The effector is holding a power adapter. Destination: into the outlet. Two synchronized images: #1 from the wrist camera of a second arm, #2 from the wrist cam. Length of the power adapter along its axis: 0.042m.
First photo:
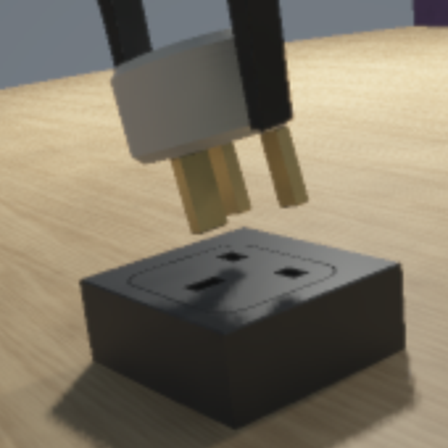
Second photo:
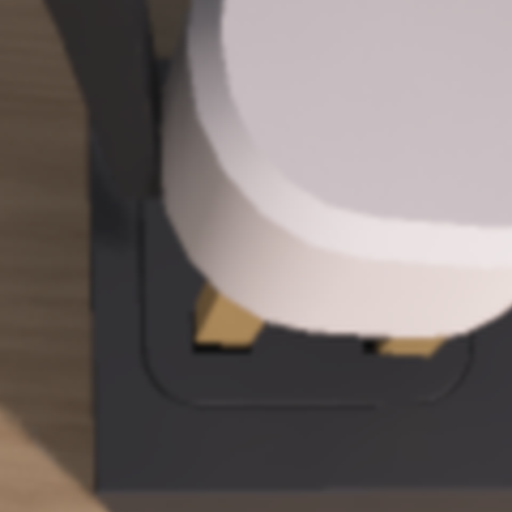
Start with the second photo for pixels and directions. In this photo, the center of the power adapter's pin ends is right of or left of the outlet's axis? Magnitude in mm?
right, 0.7 mm

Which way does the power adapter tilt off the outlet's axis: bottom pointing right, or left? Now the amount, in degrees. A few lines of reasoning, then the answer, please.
Bottom at (312, 249)
30 mm back along its center line: (392, 124)
If it were straight, that would be at (322, 138)
The difference has a component of 67.9 px right
At about 10.51 px/mm, that's 67.9 / 10.51 = 6.5 mm
Its top leans asin(6.5 / 30) = 13° that way, so its bottom points left
=> left, 13°

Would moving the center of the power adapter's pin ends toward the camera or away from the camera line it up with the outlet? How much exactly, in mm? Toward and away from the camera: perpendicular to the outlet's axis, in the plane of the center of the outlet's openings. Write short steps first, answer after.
The second photo: bottom at (312, 249), outlet at (306, 254)
The first photo: bottom at (235, 220), outlet at (230, 275)
Let g be the gap along the axis, d the offset away from the second photo's camera, and s the offset to the right in the second photo
s ≈ 0.7 mm
In the second photo it looks 0.6 mm out along the axis: 0.32 g + 0.95 d - 0.01 s = 0.6
In the first photo it looks 12.5 mm out along the axis: 0.95 g - 0.16 d + 0.26 s = 12.5
Solving: g = 12.4 mm, d = -3.5 mm
=> away, 3.5 mm

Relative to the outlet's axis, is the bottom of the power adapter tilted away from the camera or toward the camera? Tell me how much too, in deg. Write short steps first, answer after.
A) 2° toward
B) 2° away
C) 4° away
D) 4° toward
Bottom at (312, 249)
30 mm back along its center line: (392, 124)
If it were straight, that would be at (322, 138)
The difference has a component of 22.8 px away from the camera
At about 11.15 px/mm, that's 22.8 / 11.15 = 2.0 mm
Its top leans asin(2.0 / 30) = 4° that way, so its bottom points toward the camera
=> D
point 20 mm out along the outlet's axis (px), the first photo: (221, 192)
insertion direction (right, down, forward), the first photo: [0.08, 0.95, 0.32]
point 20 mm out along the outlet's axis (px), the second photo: (311, 192)
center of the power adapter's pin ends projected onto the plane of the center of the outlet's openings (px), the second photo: (309, 283)
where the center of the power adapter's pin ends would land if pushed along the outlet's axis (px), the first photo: (240, 270)

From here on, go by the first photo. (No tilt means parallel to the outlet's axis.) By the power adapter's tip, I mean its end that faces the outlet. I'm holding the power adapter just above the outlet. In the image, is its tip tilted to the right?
Yes
